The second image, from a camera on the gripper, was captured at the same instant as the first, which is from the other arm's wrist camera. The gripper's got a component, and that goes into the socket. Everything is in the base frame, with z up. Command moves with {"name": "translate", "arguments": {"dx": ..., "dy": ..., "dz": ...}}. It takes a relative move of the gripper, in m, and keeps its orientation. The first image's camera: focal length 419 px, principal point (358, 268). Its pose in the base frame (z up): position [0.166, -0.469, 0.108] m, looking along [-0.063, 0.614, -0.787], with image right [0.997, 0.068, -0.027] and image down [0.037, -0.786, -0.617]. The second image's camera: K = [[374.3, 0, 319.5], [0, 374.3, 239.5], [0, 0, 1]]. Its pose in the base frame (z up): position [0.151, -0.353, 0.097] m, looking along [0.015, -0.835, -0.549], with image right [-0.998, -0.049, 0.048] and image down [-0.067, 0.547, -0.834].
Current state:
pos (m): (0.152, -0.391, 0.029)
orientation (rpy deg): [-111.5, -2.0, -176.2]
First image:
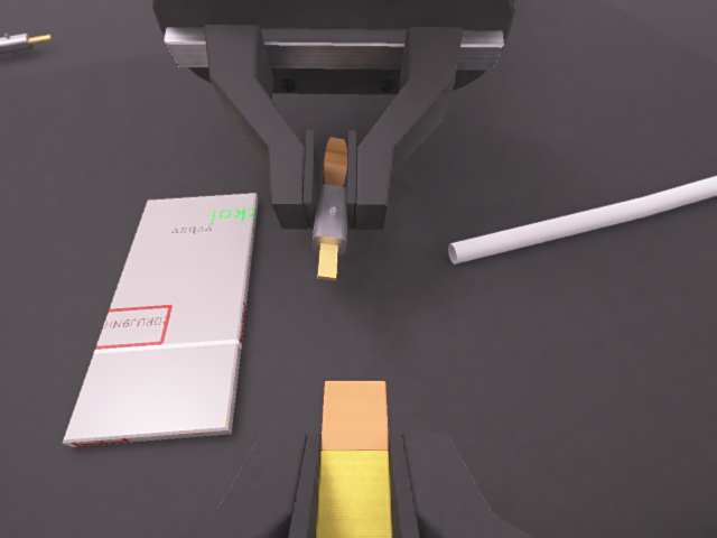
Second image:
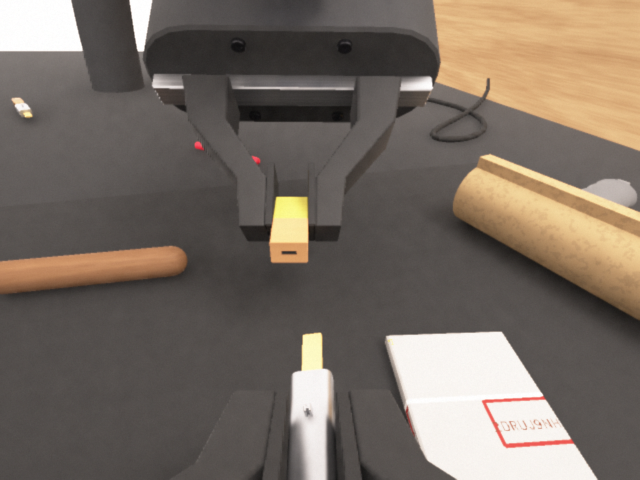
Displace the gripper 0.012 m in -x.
{"name": "translate", "arguments": {"dx": -0.012, "dy": 0.000, "dz": 0.000}}
